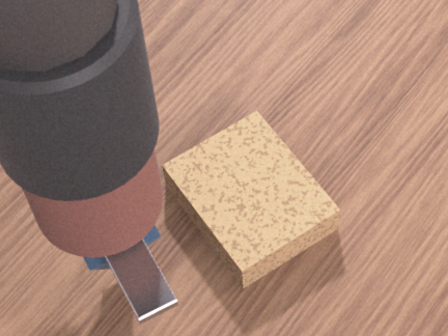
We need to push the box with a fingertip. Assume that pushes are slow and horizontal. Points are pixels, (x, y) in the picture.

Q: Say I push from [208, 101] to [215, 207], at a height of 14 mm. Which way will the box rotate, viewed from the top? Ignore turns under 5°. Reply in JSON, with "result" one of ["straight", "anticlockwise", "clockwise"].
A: {"result": "anticlockwise"}
